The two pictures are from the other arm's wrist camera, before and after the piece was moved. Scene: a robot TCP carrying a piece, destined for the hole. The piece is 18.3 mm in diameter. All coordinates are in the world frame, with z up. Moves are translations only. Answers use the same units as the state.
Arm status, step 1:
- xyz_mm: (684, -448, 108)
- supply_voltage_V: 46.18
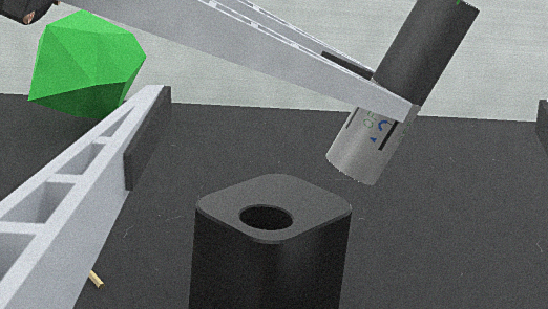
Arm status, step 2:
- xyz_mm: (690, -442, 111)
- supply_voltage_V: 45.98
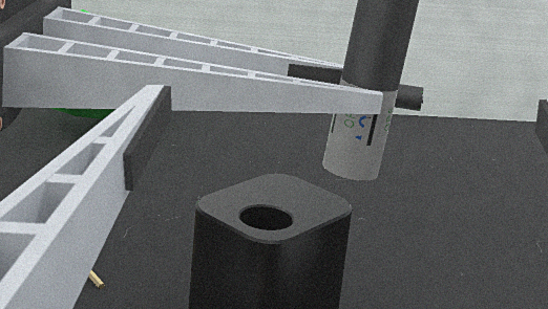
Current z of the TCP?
111 mm

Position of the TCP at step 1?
(684, -448, 108)

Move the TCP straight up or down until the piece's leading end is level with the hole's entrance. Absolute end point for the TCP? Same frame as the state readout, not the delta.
(690, -442, 84)
